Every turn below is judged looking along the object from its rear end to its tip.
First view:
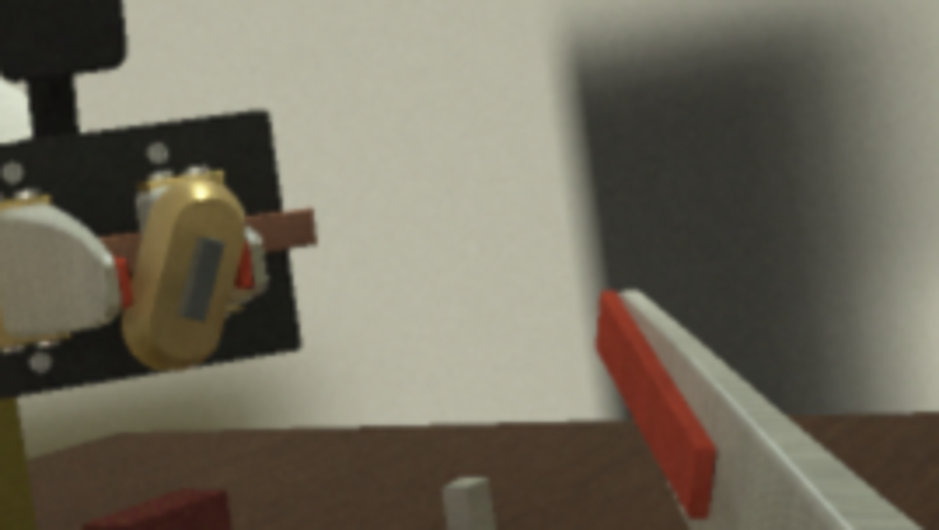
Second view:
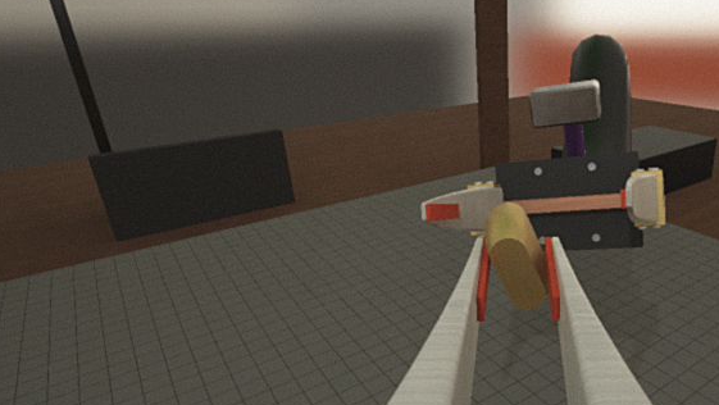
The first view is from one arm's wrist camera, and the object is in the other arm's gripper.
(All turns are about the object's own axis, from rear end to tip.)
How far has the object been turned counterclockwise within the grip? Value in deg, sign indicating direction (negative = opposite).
23

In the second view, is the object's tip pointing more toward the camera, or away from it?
Away
